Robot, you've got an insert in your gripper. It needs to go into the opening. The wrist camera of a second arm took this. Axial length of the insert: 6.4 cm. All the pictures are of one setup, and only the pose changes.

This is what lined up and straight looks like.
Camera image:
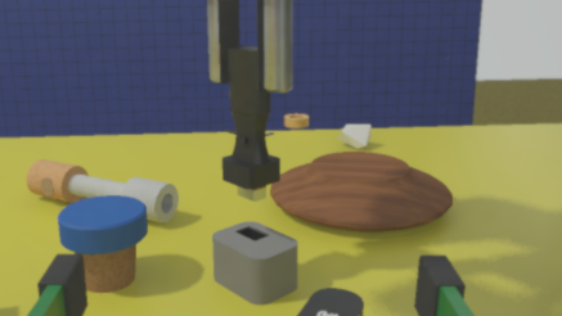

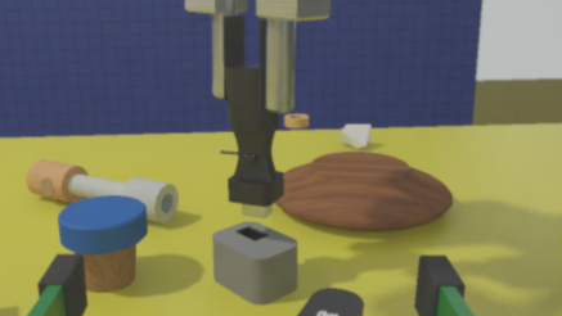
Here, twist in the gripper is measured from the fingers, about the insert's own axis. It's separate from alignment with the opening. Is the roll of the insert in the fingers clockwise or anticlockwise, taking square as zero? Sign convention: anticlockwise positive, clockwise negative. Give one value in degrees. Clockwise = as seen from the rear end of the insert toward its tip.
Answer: 24

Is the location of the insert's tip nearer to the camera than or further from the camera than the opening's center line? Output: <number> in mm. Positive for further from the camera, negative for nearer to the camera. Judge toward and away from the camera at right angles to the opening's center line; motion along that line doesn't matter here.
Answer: -2

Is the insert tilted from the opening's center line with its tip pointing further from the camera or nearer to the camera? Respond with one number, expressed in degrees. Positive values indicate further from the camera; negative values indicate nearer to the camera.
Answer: -2

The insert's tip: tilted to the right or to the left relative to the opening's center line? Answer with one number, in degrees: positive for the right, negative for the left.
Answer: 1
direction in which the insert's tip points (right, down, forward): [0.04, 0.97, 0.22]
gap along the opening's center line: 10 mm

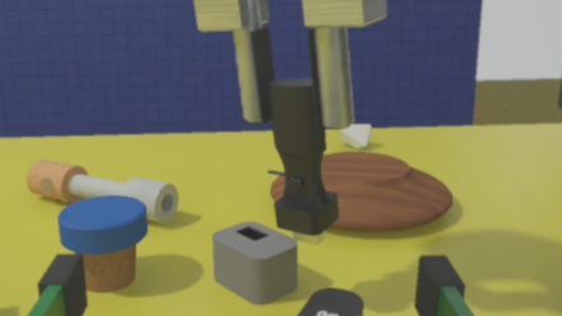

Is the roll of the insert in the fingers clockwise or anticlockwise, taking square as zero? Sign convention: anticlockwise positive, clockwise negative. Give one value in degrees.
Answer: 0

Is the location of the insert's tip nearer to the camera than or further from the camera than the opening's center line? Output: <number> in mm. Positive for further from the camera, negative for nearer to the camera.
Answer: -22

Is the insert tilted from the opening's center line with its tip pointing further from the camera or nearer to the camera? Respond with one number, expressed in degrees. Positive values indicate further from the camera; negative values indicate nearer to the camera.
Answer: 3

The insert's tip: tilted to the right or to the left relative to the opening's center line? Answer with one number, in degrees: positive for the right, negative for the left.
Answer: 6
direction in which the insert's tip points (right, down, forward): [0.13, 0.95, 0.30]
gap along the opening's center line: 8 mm

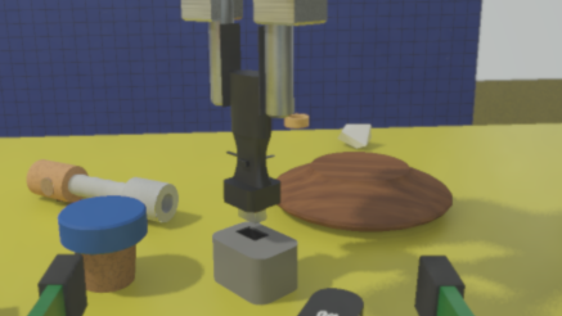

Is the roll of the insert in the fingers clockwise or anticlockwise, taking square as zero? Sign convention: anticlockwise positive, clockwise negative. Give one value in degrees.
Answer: 0

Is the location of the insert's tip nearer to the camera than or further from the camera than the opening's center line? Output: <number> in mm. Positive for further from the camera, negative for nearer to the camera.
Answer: 0

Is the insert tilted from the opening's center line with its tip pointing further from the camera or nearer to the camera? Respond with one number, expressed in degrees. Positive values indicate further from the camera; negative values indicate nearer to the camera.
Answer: 0

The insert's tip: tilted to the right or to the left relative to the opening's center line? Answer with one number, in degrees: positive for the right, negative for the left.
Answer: 0
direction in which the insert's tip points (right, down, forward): [0.01, 0.97, 0.25]
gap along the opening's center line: 7 mm

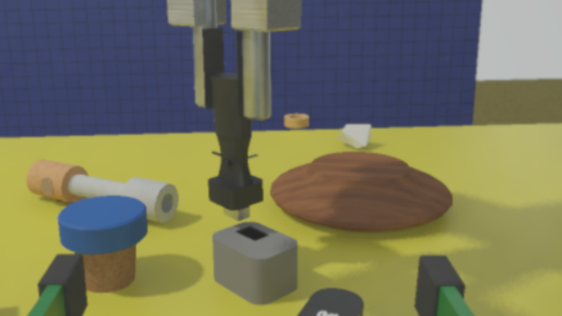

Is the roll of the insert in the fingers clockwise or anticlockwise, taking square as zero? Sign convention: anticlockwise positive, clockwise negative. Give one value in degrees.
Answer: 0

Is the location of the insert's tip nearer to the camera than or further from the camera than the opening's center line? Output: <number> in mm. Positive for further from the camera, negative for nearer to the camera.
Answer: 9

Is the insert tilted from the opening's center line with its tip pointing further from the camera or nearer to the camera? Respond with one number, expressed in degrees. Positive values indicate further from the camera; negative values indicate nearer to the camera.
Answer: 1

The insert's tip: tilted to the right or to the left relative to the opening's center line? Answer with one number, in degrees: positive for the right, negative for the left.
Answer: 1
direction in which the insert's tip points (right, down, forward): [0.04, 0.97, 0.26]
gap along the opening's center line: 5 mm

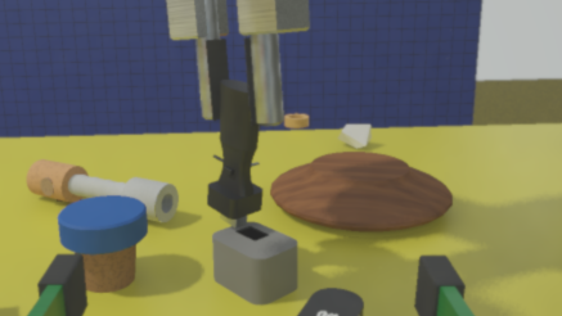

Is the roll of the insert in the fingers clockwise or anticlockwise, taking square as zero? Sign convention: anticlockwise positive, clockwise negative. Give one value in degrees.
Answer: 0

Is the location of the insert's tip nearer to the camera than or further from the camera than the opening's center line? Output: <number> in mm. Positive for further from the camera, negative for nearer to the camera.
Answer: 10

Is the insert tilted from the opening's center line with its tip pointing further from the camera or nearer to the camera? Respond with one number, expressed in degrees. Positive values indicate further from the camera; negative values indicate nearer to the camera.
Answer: 6

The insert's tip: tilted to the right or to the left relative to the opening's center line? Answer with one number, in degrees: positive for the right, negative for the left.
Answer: -4
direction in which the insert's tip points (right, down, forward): [-0.06, 0.94, 0.34]
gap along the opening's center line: 1 mm

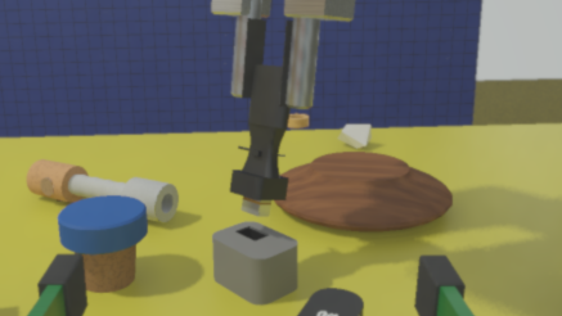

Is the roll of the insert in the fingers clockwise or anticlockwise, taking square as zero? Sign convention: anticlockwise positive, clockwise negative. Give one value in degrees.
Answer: 0

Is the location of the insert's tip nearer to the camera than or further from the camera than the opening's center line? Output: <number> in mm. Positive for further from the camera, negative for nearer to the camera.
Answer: -1

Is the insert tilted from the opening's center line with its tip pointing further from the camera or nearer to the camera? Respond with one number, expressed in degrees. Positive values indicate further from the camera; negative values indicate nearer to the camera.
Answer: -12

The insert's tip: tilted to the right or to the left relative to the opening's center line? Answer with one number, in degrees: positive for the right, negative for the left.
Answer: -9
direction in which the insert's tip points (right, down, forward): [-0.14, 0.99, 0.05]
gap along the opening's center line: 10 mm

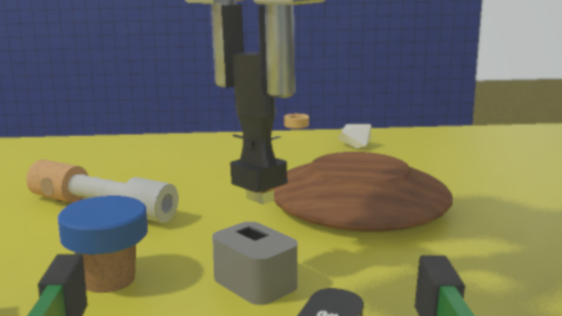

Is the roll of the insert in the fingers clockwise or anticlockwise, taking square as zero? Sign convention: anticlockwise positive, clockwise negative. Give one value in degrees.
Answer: 0

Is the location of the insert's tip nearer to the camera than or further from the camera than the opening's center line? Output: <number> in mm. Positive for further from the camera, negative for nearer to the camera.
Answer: 3

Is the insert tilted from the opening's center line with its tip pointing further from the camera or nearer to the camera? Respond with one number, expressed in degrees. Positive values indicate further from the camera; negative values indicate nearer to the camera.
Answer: -1

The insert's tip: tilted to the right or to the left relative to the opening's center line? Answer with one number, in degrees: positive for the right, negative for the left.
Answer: 2
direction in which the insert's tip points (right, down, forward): [0.05, 0.97, 0.23]
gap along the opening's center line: 15 mm
